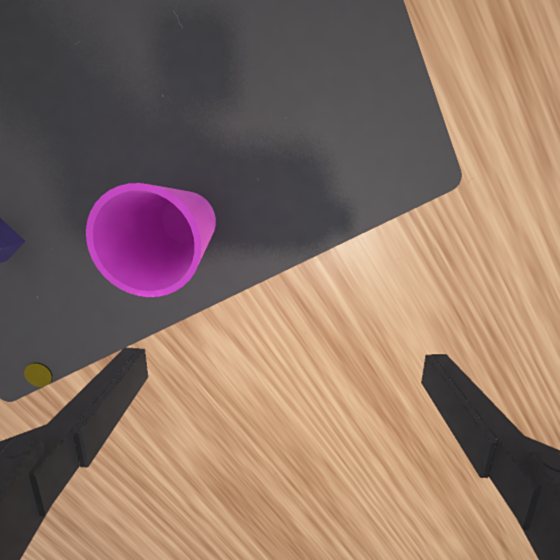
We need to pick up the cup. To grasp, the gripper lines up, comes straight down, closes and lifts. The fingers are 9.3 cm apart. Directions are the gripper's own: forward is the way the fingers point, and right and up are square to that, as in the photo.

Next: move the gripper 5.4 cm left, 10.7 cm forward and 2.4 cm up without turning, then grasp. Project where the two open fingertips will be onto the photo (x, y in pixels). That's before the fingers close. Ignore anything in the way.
[122, 234] and [274, 236]

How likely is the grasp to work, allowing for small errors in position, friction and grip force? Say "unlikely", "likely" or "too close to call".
unlikely

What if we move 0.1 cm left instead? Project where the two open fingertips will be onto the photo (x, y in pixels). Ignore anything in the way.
[145, 362] and [420, 368]

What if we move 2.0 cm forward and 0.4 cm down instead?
[167, 345] and [402, 349]

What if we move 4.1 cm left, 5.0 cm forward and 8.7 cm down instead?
[125, 452] and [293, 456]

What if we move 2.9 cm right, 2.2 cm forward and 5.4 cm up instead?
[237, 197] and [505, 200]
